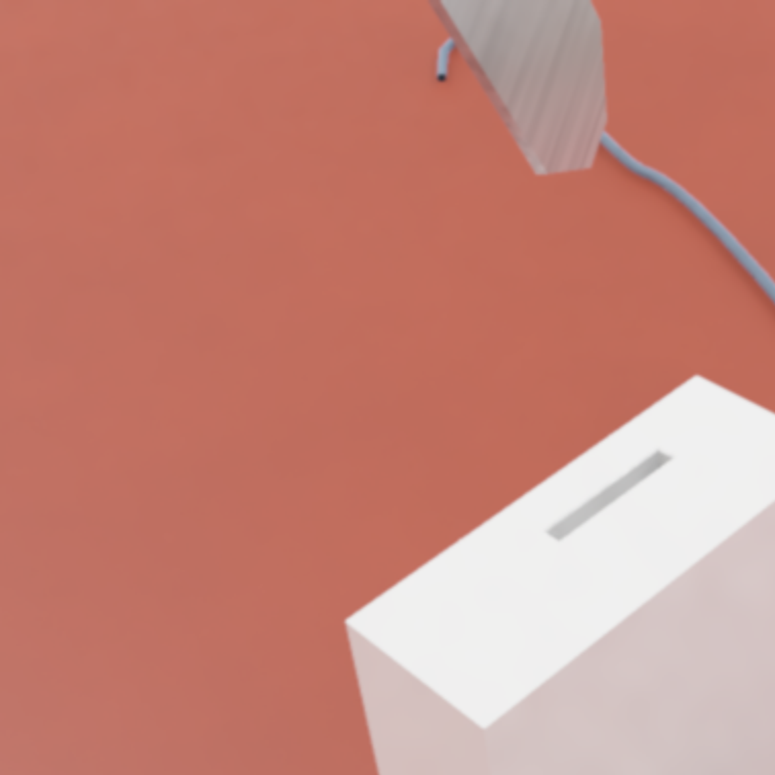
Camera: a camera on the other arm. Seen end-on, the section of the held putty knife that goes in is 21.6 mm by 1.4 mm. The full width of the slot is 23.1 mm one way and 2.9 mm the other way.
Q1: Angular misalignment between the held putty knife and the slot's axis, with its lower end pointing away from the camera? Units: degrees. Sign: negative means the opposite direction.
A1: 18
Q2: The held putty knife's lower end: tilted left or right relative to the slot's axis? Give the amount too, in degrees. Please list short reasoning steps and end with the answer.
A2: Lower end at (596, 143)
10 mm back along its center line: (562, 83)
If it were straight, that would be at (593, 61)
The difference has a component of 31.6 px left
At about 9.11 px/mm, that's 31.6 / 9.11 = 3.5 mm
Its upper end leans asin(3.5 / 10) = 20° that way, so its lower end points right
=> 20 degrees right
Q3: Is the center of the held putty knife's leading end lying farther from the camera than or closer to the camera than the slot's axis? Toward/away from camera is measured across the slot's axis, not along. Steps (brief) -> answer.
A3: Lower end at (596, 143), slot at (610, 493)
Gap along the axis ≈ 51.2 mm
Pushed straight in, it lands at (608, 480)
Its miss has a component of 12.6 px farther from the camera
Scale that way ≈ 4.71 px/mm
Offset = 12.6 / 4.71 = 2.7 mm
=> Farther
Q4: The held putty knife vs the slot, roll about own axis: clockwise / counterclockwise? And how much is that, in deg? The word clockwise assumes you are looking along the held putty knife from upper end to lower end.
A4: 23 degrees counterclockwise
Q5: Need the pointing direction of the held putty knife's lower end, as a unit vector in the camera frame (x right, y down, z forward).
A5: [0.45, 0.45, 0.77]
